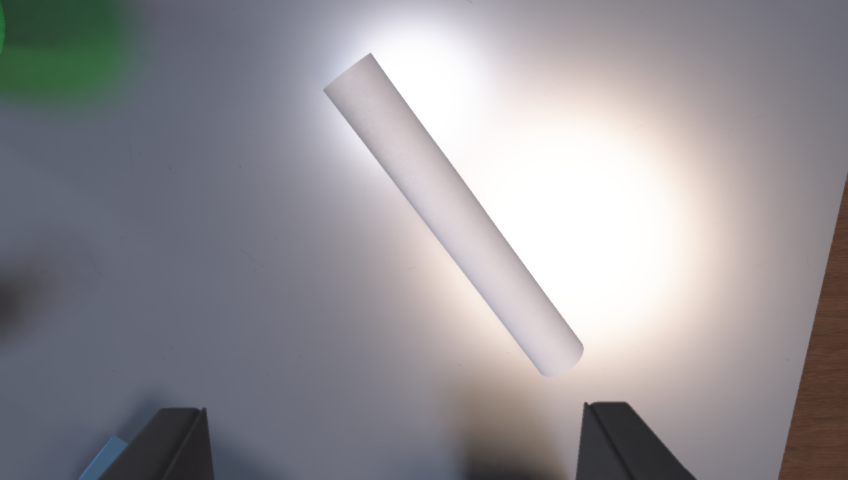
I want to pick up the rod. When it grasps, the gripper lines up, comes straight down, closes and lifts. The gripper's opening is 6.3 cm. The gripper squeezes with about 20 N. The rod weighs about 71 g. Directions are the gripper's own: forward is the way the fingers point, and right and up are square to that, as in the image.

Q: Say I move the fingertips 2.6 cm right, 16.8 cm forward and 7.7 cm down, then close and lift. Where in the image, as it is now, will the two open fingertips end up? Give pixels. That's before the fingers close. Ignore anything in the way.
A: (386, 360) and (513, 359)

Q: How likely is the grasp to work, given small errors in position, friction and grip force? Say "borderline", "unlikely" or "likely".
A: unlikely
